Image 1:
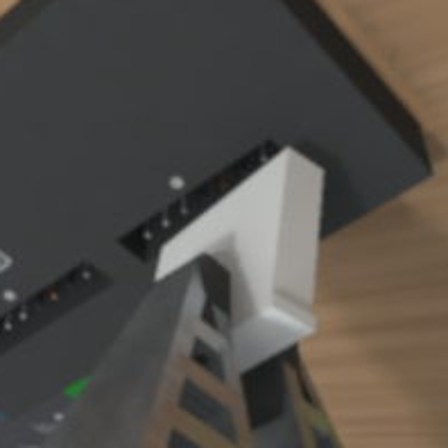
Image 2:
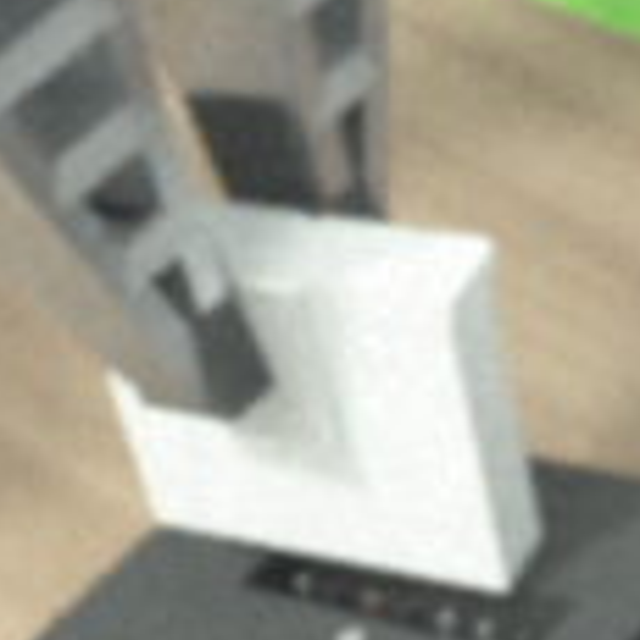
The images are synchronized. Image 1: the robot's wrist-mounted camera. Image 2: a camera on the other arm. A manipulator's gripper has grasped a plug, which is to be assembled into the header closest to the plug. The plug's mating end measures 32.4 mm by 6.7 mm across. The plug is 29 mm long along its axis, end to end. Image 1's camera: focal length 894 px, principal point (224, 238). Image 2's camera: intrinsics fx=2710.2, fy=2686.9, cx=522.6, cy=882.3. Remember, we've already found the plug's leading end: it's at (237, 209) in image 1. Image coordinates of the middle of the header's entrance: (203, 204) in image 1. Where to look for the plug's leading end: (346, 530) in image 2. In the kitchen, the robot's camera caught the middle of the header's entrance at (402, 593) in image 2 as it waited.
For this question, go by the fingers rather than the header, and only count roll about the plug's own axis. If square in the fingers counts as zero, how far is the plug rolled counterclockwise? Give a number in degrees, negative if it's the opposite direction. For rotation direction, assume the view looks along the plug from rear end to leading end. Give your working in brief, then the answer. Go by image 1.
Across its leading end, its midline runs from (220, 199) to (254, 219)
Square in the fingers, that would run from (224, 197) to (251, 221)
So it's rolled about 12° counterclockwise
Final answer: +12
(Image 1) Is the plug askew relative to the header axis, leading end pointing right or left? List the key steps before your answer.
Leading end at (237, 209)
10 mm back along its center line: (229, 259)
If it were straight, that would be at (238, 254)
The difference has a component of 8.6 px left
At about 6.72 px/mm, that's 8.6 / 6.72 = 1.3 mm
Its rear end leans asin(1.3 / 10) = 7° that way, so its leading end points right
Final answer: right
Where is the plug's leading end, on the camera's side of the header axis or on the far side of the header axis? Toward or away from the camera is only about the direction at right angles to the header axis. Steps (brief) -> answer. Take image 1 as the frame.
Image 1: leading end at (237, 209), header at (203, 204)
Image 2: leading end at (346, 530), header at (402, 593)
Let g be the gap along the axis, d the offset away from image 1's camera, and s the offset to the right in image 1
s ≈ 5.4 mm
In image 1 it looks 0.6 mm out along the axis: 0.65 g + 0.76 d - 0.02 s = 0.6
In image 2 it looks 6.5 mm out along the axis: 0.84 g - 0.05 d + 0.55 s = 6.5
Solving: g = 4.1 mm, d = -2.5 mm
Final answer: camera's side
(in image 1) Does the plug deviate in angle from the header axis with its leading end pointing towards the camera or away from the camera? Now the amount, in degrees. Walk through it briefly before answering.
If it were straight, the plug would be seen about 41° from end-on
It's seen about 49° from end-on
Its rear end leans 49 - 41 = 8° away from the camera, so its leading end points towards the camera
Final answer: towards, 8 deg
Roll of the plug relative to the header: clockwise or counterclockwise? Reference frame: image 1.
counterclockwise
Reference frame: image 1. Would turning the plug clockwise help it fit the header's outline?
Yes.
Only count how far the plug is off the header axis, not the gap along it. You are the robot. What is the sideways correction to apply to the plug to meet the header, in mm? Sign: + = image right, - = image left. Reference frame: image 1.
-5.4 mm
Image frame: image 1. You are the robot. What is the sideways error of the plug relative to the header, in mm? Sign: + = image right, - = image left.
+5.4 mm
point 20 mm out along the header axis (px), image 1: (201, 294)
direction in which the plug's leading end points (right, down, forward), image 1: [0.13, -0.76, 0.63]
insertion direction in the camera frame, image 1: [0.00, -0.68, 0.73]
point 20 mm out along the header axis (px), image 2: (313, 393)
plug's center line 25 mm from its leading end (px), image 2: (277, 281)
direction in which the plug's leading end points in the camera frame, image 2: [0.16, 0.66, 0.74]
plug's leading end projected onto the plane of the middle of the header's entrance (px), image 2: (364, 568)
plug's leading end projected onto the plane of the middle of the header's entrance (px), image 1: (237, 193)
